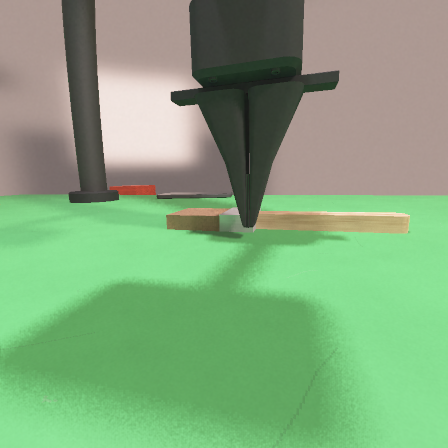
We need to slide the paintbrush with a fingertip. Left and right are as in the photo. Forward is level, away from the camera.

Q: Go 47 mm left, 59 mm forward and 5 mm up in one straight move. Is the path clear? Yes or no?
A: No
